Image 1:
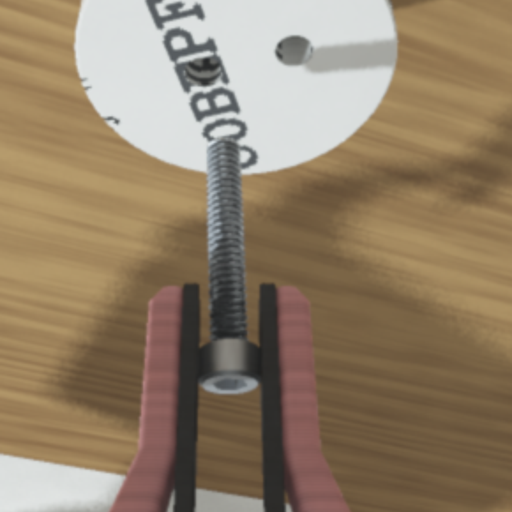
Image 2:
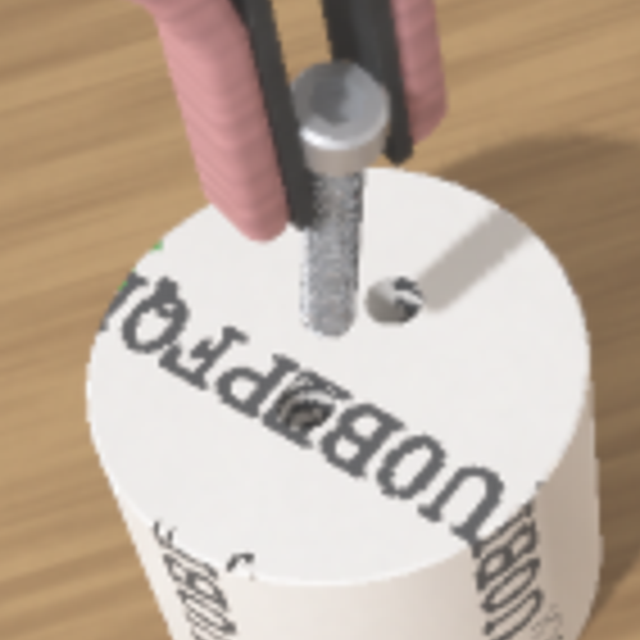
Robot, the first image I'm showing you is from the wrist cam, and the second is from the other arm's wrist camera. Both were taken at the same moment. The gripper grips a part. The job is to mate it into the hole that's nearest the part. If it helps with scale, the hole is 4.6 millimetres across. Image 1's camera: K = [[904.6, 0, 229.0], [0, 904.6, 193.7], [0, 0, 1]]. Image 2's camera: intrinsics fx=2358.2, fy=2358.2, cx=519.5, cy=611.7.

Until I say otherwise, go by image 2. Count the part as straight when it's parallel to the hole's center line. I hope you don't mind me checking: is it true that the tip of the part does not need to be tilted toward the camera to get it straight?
No
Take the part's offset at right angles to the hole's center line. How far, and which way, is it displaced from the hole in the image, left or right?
3.0 mm right
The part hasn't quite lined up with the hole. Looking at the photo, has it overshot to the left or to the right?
It has overshot to the right.
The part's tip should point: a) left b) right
b
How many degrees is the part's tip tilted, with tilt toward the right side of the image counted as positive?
-6.7°
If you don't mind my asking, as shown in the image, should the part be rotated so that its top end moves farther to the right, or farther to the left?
Its top end should move 6.7° farther to the left.
